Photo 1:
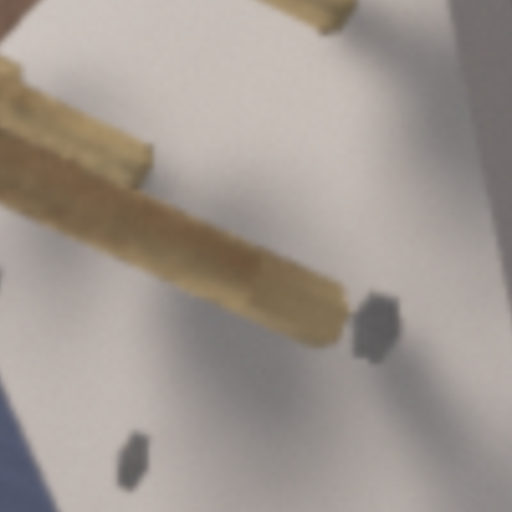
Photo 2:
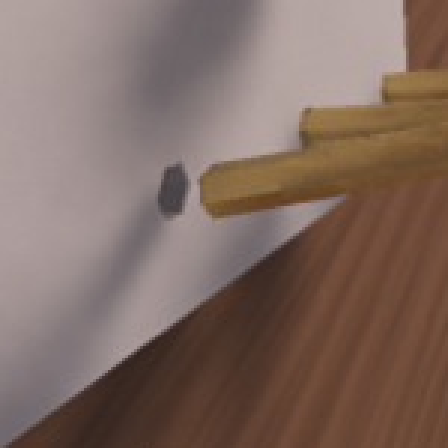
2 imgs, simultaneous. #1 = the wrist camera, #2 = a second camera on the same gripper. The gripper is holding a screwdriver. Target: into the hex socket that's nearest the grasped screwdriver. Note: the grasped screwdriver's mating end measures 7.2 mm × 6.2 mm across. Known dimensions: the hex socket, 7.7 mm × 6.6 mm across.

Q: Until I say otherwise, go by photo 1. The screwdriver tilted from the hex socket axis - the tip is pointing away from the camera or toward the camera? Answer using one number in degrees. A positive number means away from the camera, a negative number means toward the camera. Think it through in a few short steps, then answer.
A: If it were straight, the screwdriver would be seen about 56° from end-on
It's seen about 63° from end-on
Its tail end leans 63 - 56 = 7° away from the camera, so its tip points toward the camera
So: -7
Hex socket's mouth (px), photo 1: [374, 326]
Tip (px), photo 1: [332, 318]
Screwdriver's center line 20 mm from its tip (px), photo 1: [149, 234]
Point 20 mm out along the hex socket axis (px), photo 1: [205, 244]
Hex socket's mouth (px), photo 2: [174, 192]
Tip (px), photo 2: [209, 192]
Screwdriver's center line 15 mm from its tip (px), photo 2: [327, 171]
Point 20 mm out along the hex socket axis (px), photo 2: [329, 182]
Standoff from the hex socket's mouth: 5.1 mm
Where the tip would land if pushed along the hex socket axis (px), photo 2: [168, 194]
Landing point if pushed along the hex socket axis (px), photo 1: [376, 339]
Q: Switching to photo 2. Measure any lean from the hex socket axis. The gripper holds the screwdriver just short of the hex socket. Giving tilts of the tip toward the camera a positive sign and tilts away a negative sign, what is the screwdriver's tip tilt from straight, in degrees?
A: +2°
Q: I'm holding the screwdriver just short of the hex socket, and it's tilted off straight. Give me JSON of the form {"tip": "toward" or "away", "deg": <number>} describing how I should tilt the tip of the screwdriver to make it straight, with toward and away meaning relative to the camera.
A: {"tip": "away", "deg": 2}
